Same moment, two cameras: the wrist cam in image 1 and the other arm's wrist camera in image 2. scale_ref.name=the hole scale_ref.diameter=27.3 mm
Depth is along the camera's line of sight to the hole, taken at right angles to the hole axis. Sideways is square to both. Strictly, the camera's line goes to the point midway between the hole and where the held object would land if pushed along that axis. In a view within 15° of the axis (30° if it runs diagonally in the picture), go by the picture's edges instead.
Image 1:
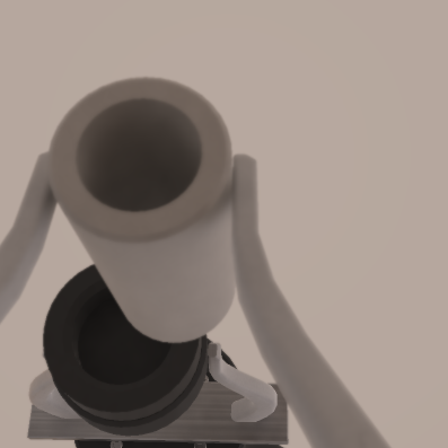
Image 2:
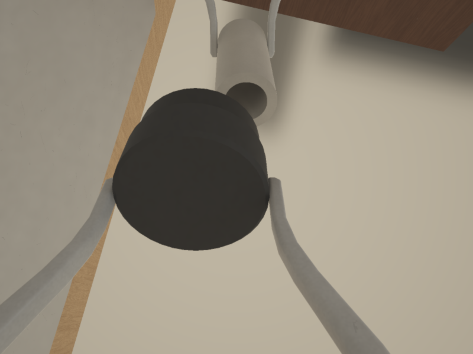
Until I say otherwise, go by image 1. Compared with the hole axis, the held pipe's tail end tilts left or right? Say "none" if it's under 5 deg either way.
none
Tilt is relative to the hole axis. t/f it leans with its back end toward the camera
true
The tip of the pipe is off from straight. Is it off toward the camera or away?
away
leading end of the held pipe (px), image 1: (176, 282)
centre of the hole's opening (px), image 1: (121, 330)
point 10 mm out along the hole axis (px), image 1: (116, 319)
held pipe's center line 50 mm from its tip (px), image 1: (151, 196)
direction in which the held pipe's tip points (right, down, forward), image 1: [0.02, 0.44, 0.90]
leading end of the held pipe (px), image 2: (245, 102)
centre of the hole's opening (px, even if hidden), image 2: (199, 144)
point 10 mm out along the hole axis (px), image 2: (201, 129)
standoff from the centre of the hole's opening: 35.3 mm
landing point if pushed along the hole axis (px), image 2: (247, 147)
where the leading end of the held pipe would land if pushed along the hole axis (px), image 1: (185, 327)
